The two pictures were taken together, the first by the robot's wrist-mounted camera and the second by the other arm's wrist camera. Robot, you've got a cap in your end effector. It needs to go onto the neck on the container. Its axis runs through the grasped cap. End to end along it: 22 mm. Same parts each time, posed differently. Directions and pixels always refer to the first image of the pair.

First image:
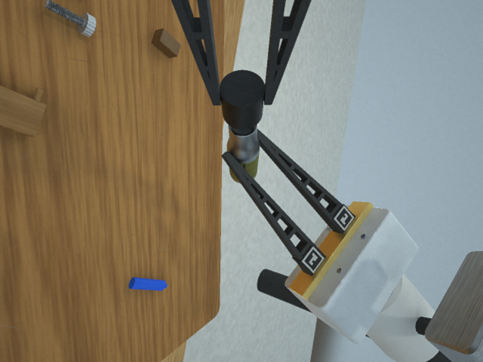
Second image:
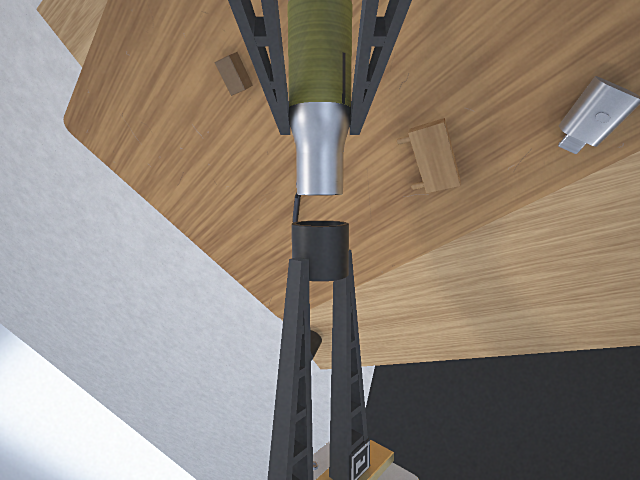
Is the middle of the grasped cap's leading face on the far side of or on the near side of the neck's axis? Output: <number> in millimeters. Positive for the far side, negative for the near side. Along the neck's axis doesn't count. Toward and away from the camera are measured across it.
0.0

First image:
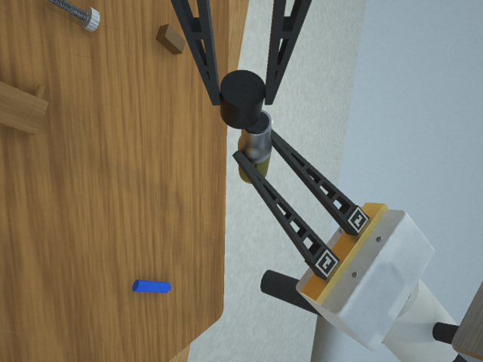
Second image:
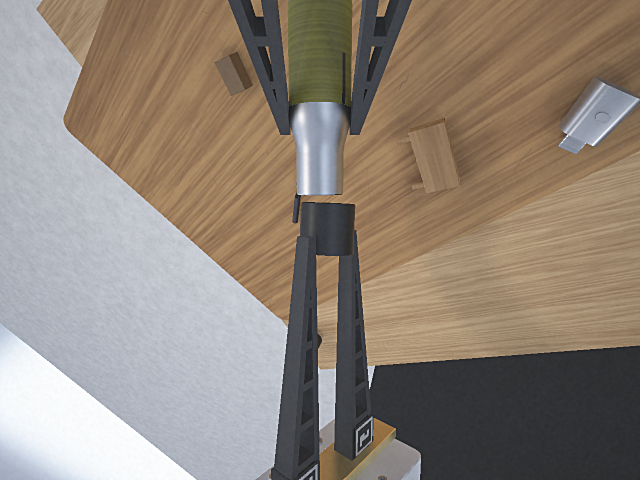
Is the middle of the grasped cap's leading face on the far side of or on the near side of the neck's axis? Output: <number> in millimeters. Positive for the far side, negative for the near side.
3.5

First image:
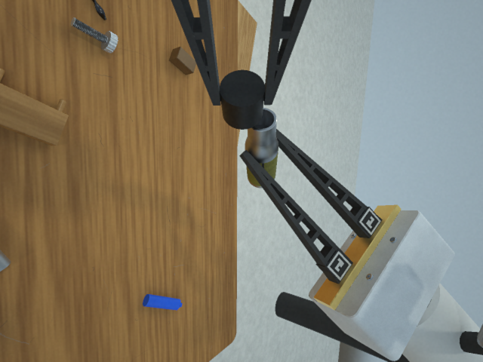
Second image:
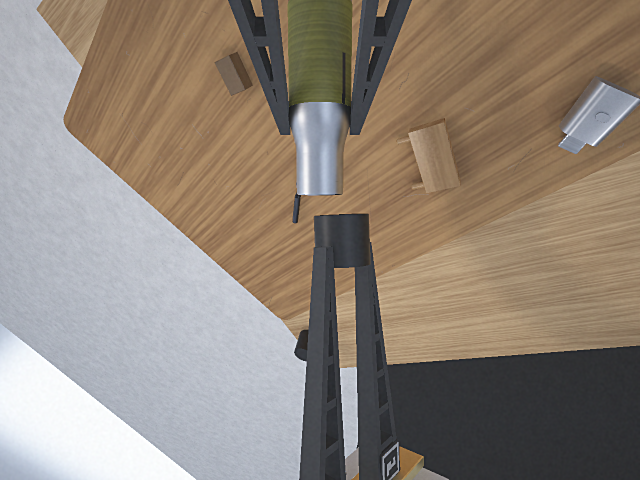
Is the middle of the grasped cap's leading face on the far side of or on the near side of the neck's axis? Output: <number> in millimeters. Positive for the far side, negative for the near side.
-2.0
